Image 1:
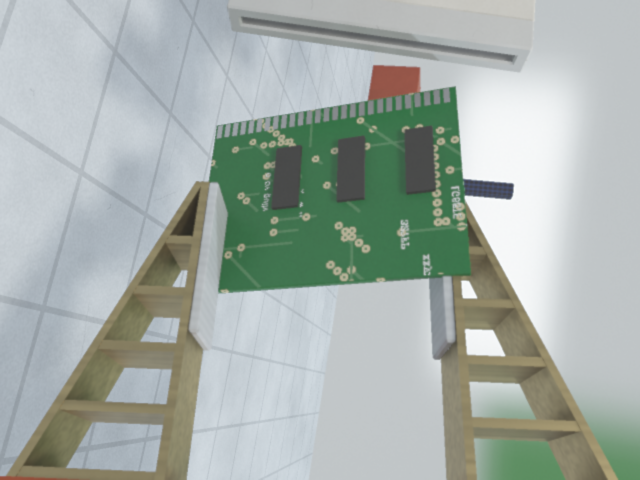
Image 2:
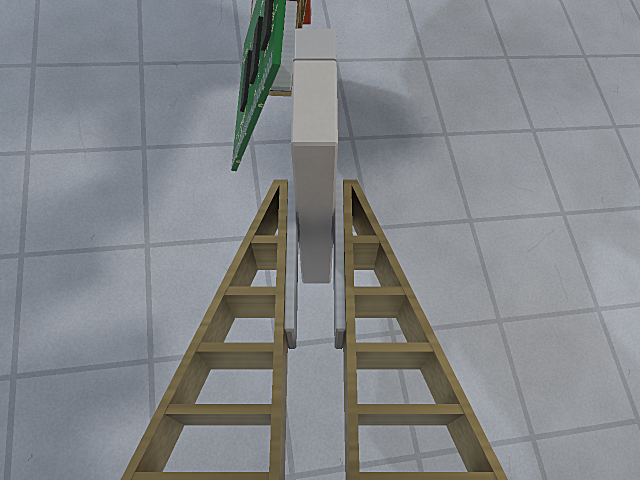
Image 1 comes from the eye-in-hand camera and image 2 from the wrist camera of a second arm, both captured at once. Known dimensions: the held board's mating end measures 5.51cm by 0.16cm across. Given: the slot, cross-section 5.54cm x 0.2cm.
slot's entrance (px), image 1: (374, 40)
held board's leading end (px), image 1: (329, 108)
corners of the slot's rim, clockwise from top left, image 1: (242, 18), (512, 56), (509, 63), (243, 25)
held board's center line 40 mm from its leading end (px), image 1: (323, 274)
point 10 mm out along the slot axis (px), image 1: (367, 80)
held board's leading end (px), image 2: (251, 128)
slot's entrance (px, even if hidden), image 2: (316, 132)
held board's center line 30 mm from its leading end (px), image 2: (261, 21)
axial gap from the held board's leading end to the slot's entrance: 6.9 mm
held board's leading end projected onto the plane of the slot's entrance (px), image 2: (249, 152)
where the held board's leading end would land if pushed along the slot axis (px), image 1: (335, 83)
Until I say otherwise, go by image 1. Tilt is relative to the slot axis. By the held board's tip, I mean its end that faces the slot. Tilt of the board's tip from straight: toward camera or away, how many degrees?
Away, 4°
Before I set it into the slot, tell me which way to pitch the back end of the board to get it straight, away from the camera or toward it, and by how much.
Away from the camera by 4°
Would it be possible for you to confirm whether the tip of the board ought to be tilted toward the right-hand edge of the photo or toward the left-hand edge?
It ought to be tilted toward the right-hand edge.
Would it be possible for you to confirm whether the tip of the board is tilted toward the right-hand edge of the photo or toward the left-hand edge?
It is tilted toward the left-hand edge.
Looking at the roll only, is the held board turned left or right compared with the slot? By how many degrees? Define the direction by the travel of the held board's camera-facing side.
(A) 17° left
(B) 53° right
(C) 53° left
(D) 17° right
A
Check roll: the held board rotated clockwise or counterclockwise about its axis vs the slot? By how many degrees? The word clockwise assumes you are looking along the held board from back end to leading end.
counterclockwise, 17°
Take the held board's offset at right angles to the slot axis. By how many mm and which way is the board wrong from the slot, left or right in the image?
6.4 mm left
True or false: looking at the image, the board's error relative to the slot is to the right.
False
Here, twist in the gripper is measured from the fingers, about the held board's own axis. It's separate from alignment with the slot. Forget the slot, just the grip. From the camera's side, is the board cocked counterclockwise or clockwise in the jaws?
counterclockwise
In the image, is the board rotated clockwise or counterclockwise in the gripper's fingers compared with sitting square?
counterclockwise
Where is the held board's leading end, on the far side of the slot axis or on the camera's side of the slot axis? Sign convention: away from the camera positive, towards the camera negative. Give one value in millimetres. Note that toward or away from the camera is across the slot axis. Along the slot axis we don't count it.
16.1
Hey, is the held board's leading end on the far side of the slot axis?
yes
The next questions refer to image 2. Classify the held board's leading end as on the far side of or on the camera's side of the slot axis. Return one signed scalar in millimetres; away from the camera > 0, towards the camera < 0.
9.0
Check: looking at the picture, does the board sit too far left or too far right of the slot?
Too far left
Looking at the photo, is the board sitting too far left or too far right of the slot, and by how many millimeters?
Too far left, 14.8 mm
